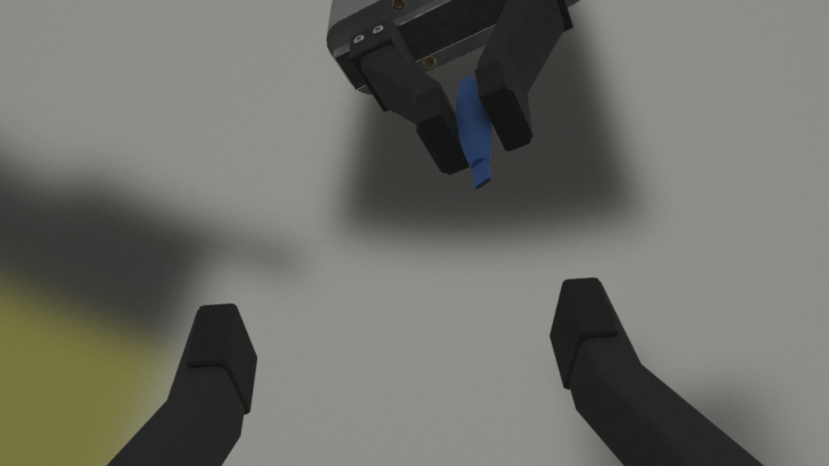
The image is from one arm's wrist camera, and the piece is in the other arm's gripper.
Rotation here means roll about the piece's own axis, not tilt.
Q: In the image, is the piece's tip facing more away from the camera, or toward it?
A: toward

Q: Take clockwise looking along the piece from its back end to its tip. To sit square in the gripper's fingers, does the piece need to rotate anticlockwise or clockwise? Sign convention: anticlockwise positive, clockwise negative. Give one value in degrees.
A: 18
